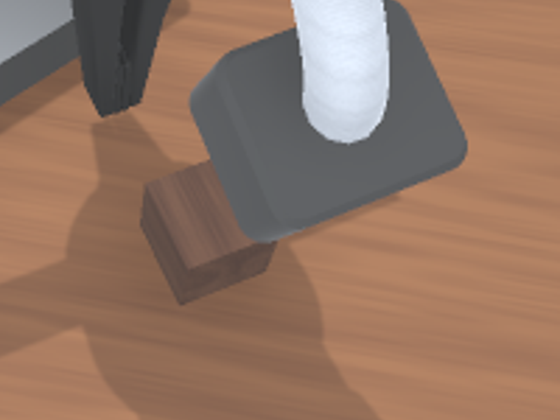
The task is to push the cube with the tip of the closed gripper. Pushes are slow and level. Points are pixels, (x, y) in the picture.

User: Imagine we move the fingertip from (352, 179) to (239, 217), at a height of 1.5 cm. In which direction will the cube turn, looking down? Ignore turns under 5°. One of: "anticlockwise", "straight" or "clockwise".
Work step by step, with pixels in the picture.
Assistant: In the picture, it goes mostly left.
The center of mass is at (206, 228).
The push's line passes through the center of mass.
Pushing left, through the center of mass, slides it with almost no turn.
Answer: straight
